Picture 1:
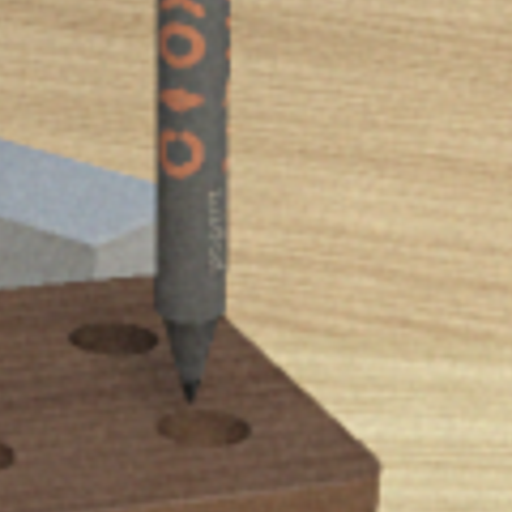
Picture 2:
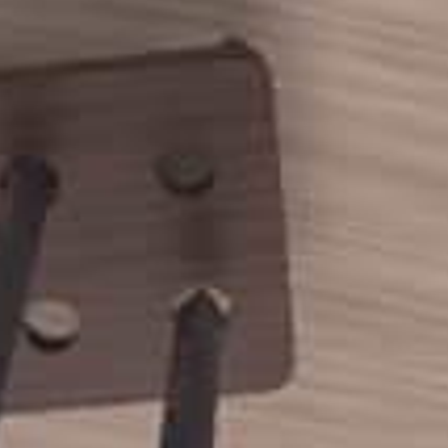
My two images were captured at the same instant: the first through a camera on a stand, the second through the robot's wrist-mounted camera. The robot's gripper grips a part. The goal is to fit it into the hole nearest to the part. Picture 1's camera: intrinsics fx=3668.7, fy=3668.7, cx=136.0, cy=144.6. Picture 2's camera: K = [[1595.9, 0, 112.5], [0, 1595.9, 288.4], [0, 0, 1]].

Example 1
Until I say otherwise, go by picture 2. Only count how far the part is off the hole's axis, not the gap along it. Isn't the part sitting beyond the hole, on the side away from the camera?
No
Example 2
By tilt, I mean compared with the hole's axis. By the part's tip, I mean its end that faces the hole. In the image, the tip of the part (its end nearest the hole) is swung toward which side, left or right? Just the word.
right
